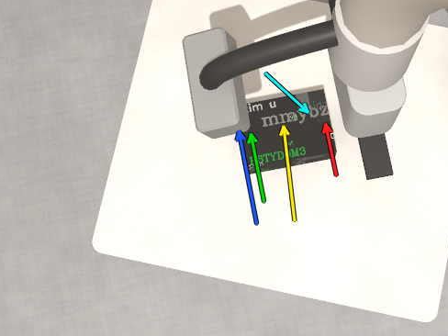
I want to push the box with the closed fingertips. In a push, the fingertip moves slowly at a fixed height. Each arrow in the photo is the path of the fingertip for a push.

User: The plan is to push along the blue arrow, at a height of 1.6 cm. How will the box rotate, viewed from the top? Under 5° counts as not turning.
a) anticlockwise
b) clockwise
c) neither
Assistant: b
